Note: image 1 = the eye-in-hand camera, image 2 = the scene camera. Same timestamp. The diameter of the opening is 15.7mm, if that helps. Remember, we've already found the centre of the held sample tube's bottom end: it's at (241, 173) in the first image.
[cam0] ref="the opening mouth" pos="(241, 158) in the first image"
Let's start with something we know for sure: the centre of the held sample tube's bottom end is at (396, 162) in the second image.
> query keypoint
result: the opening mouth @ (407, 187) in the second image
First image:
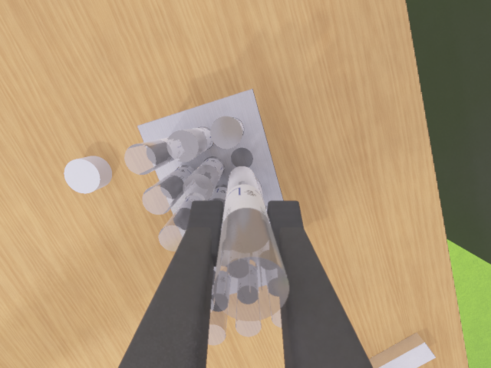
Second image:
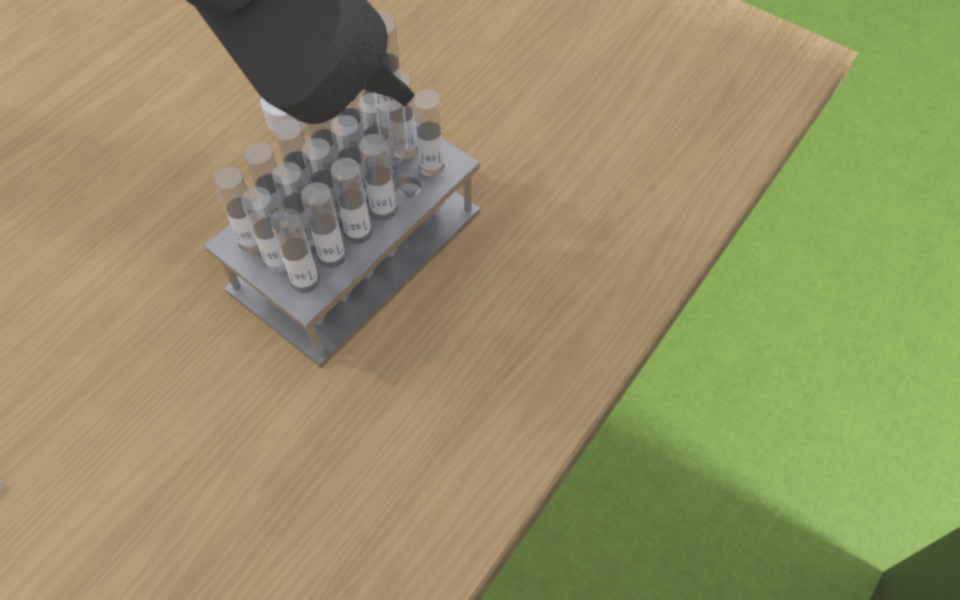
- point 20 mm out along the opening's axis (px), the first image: (241, 163)
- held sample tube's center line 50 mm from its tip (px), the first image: (243, 201)
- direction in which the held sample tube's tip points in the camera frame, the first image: [-0.03, -0.26, 0.96]
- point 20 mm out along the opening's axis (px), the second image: (405, 165)
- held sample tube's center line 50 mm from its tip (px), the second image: (389, 101)
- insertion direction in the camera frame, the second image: [0.00, 0.52, 0.86]
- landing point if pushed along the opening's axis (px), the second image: (400, 191)
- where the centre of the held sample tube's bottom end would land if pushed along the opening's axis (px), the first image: (242, 166)
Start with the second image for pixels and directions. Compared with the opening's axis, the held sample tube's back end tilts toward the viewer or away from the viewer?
toward
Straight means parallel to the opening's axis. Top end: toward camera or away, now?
toward
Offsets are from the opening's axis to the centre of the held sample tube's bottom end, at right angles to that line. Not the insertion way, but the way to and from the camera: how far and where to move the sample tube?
2.5 mm farther from the camera
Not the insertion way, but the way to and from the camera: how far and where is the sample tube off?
2.5 mm too close to the camera
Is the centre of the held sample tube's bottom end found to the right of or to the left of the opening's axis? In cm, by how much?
left, 0.46 cm
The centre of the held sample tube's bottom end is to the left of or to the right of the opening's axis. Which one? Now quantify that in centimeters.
left, 0.46 cm
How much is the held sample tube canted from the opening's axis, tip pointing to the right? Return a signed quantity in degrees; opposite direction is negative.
0
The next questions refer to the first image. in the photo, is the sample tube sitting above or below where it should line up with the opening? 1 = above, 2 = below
2
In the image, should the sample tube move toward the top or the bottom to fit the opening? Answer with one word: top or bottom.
top
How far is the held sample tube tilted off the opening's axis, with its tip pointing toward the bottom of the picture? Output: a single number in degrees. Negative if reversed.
-1
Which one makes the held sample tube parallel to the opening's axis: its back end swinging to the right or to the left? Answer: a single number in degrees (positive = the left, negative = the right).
2
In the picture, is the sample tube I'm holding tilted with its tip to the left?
Yes
